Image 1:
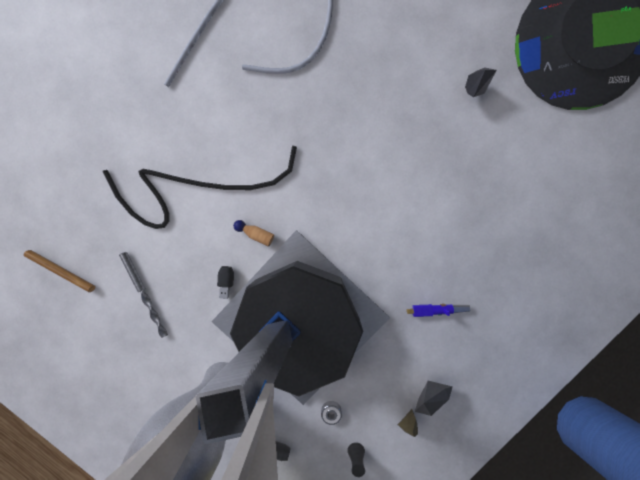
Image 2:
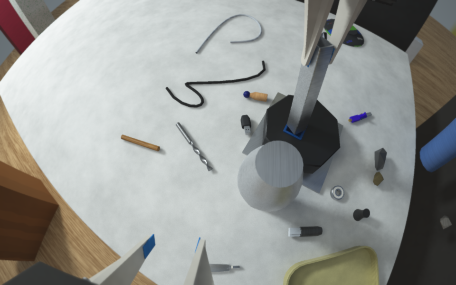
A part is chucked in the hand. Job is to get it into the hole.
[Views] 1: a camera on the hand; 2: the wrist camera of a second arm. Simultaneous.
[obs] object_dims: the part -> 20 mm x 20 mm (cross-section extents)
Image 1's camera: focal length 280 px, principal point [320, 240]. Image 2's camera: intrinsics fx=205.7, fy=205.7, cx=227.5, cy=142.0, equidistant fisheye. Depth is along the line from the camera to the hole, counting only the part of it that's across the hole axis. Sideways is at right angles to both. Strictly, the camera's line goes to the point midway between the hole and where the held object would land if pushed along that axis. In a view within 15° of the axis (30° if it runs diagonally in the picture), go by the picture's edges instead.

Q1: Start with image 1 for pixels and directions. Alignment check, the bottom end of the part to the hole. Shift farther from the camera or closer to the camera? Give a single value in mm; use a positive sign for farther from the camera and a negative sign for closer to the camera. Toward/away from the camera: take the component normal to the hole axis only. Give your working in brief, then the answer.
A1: Image 1: tip at [279, 333], hole at [279, 332]
Image 2: tip at [296, 126], hole at [295, 127]
Let g be the gap along the axis, d the offset away from image 1's camera, and s the offset to the right in image 1
s ≈ -0.1 mm
In image 1 it looks 0.8 mm out along the axis: 0.42 g + 0.91 d = 0.8
In image 2 it looks 1.1 mm out along the axis: 0.54 g - 0.78 d + 0.32 s = 1.1
Solving: g = 2.0 mm, d = -0.1 mm
Answer: +0.1
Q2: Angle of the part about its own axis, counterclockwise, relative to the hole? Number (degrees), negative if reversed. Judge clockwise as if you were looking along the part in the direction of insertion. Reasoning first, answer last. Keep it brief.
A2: Across its tip, its midline runs from [276, 322] to [281, 345]
Matched to the hole, that would run from [270, 325] to [287, 341]
So it's rolled about 34° clockwise
Answer: -34
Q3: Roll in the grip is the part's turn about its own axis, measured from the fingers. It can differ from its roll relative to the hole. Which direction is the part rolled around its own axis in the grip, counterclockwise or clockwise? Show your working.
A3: Across its tip, its midline runs from [276, 322] to [281, 345]
Square in the fingers, that would run from [279, 322] to [278, 345]
So it's rolled about 12° counterclockwise
Answer: Counterclockwise
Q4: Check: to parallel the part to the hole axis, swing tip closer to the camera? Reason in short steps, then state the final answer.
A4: Tip at [279, 333]
50 mm back along its center line: [266, 352]
If it were straight, that would be at [266, 363]
The difference has a component of 10.3 px closer to the camera
At about 1.39 px/mm, that's 10.3 / 1.39 = 7.4 mm
Its back end leans asin(7.4 / 50) = 9° that way, so its tip points farther from the camera
Answer: Yes
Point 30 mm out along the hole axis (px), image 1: [272, 348]
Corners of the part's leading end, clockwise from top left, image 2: [286, 124], [297, 119], [306, 129], [294, 134]
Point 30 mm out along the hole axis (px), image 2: [302, 116]
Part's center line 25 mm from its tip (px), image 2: [300, 114]
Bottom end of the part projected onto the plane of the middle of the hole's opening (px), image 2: [295, 127]
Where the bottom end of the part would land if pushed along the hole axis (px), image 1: [279, 332]
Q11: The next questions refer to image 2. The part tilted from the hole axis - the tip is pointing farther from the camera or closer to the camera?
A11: Closer
